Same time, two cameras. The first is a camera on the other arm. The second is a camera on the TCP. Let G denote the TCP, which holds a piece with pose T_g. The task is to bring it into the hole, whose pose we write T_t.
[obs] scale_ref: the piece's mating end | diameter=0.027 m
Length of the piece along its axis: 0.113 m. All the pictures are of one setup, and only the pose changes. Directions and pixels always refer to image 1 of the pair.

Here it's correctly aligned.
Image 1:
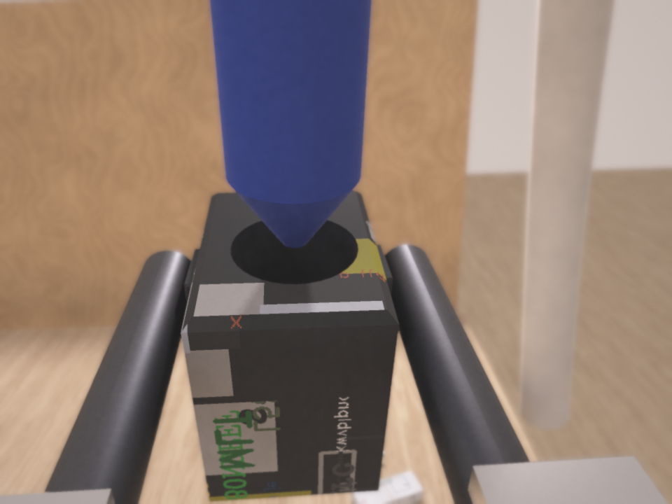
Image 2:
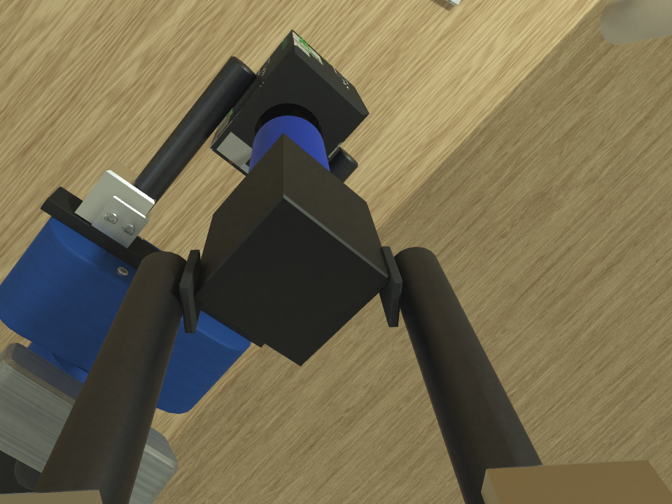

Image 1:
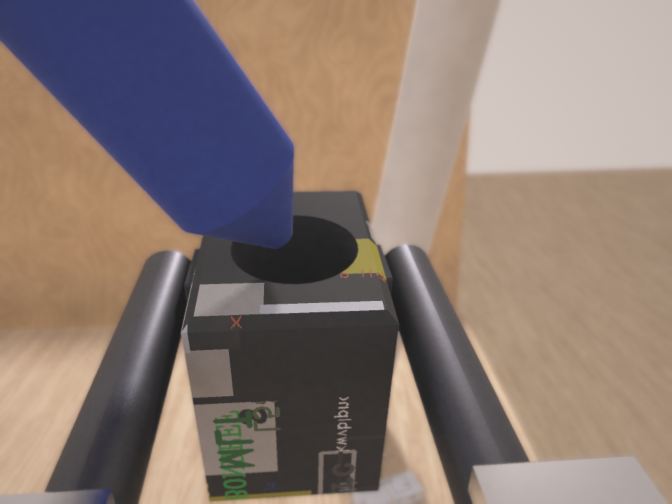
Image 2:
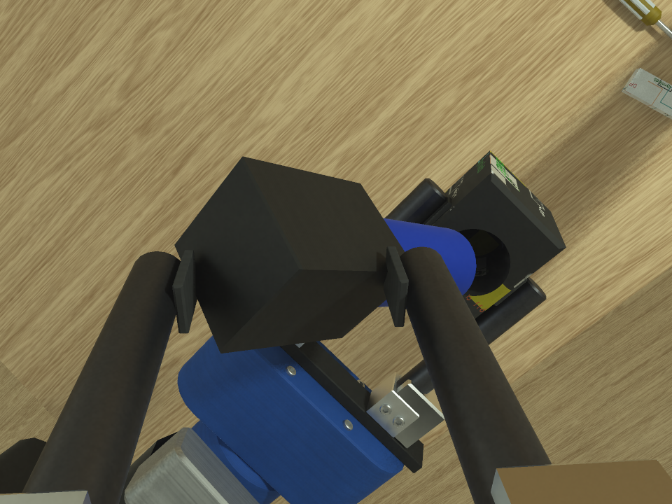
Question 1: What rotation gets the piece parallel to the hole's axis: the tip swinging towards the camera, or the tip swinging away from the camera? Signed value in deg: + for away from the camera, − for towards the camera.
-5
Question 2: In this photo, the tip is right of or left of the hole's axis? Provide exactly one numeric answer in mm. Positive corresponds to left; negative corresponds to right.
2.9
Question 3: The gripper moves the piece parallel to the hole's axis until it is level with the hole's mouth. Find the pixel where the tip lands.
(281, 254)
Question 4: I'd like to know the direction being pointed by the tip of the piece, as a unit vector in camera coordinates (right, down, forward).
[0.49, 0.66, 0.57]

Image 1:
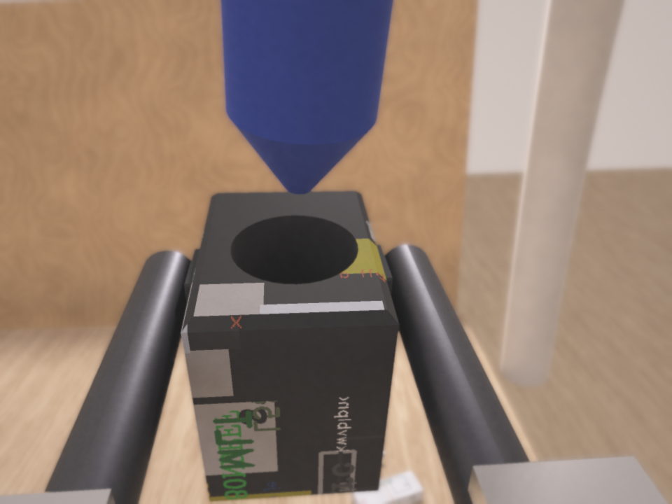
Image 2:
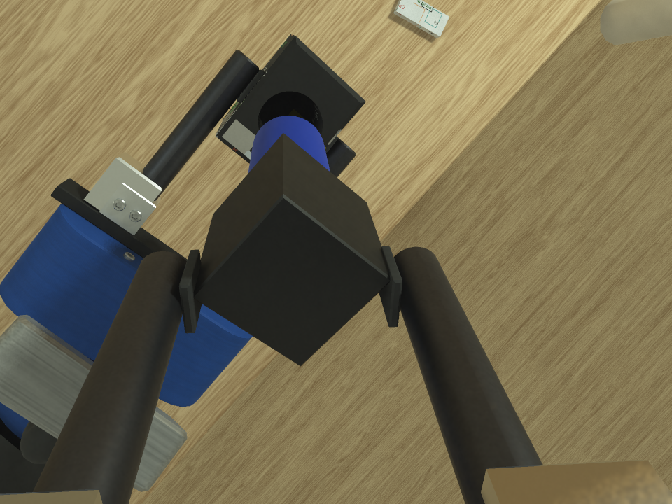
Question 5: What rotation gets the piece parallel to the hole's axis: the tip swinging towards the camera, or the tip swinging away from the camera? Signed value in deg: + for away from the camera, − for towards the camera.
-5
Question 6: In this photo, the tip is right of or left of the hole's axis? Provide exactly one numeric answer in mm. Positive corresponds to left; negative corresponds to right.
-0.9
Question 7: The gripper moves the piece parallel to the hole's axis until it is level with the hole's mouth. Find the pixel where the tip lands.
(299, 254)
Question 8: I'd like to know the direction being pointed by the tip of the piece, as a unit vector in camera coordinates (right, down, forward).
[-0.08, 0.78, 0.62]

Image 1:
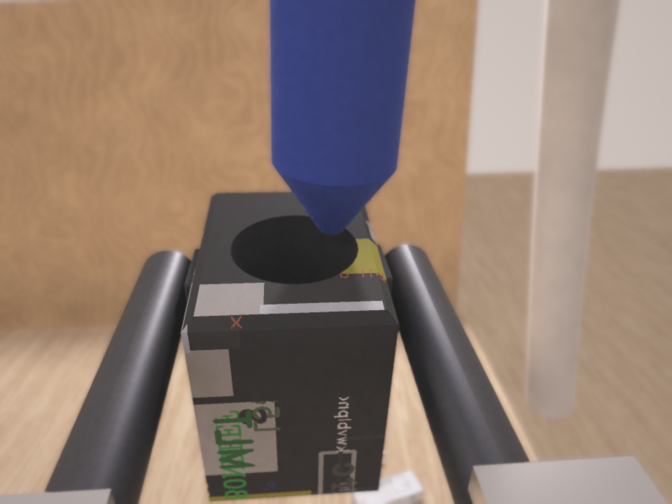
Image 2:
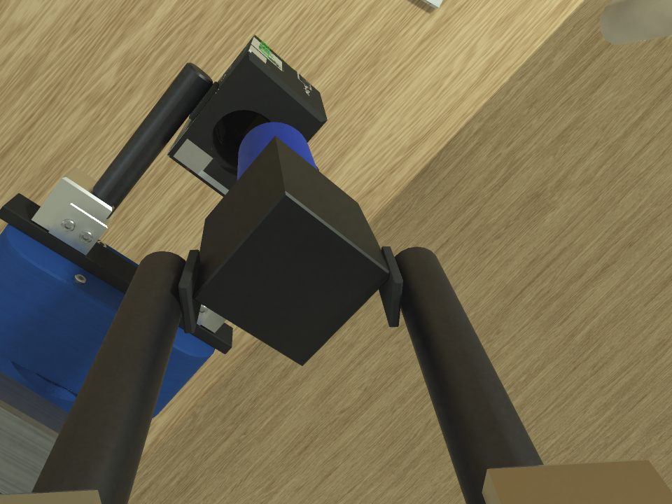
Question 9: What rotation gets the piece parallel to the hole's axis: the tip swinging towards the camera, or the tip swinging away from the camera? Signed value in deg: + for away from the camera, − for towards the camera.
4
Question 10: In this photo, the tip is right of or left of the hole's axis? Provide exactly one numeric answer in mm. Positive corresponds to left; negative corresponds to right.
-8.1
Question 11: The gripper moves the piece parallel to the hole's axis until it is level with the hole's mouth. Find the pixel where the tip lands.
(331, 230)
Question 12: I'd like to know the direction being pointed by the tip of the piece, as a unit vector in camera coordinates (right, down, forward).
[-0.05, 0.87, 0.49]
